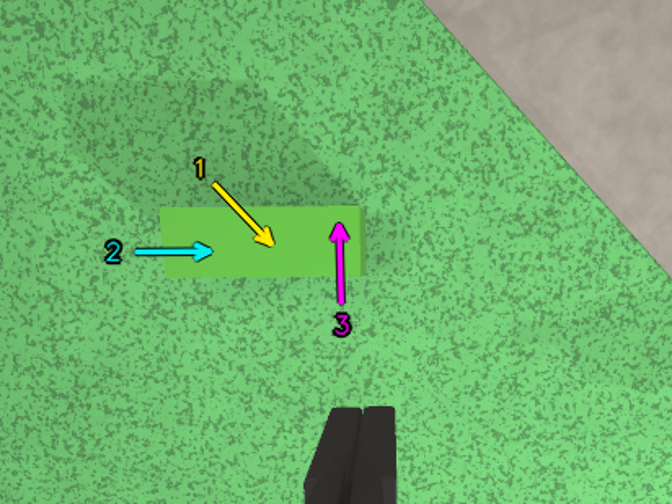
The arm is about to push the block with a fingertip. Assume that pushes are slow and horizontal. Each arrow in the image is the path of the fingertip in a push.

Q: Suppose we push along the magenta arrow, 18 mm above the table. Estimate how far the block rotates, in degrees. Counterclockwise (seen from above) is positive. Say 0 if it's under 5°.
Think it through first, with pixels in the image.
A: The push goes from (341, 302) to (339, 225).
In the image, it goes mostly up.
The center of mass is at (274, 242).
The push's line passes right of the center of mass.
Pushing up, right of the center of mass, turns it counterclockwise.
Answer: 31
